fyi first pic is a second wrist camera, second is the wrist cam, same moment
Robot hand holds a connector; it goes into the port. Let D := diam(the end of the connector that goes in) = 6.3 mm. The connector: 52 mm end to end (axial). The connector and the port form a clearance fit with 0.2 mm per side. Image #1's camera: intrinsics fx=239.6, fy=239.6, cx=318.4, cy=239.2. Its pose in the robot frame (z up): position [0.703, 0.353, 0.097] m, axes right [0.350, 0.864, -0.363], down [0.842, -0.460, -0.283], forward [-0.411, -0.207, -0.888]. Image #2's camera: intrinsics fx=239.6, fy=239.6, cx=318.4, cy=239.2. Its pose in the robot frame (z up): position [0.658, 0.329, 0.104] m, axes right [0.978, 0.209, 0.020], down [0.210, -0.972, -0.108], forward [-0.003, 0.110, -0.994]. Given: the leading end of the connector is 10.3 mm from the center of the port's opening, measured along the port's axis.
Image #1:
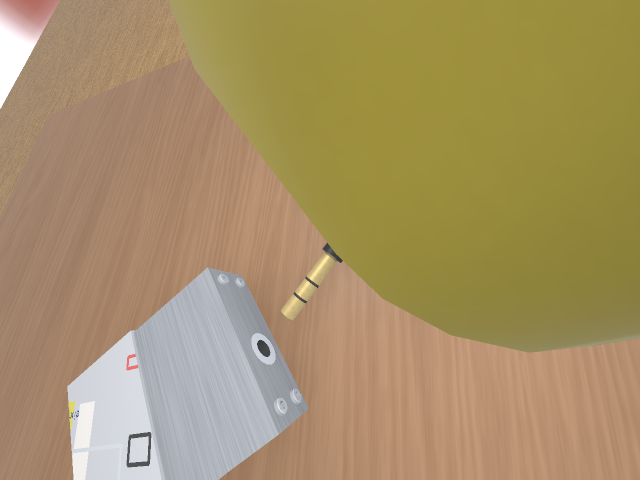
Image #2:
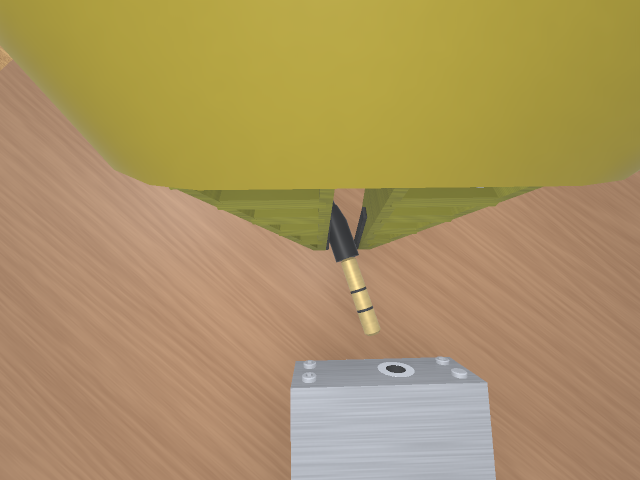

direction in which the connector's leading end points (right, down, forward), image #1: [-0.60, 0.79, -0.10]
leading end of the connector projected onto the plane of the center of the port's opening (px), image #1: (266, 332)
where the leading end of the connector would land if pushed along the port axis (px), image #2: (374, 362)
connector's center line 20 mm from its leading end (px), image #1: (316, 275)

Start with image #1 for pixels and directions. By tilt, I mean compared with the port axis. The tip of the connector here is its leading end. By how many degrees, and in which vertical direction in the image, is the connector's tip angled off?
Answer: 15° down
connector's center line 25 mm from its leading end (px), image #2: (351, 270)
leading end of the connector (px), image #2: (373, 333)
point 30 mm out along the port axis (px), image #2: (391, 281)

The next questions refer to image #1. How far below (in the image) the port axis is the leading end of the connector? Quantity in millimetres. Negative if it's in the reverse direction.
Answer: -3.9

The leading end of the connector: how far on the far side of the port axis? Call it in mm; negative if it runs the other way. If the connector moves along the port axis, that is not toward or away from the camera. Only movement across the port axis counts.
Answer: +7.6
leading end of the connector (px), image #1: (285, 317)
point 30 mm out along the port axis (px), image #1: (327, 297)
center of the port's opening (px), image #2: (395, 369)

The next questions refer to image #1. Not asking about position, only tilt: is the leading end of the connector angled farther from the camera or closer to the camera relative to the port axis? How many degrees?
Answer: 9° closer
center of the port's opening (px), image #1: (263, 348)
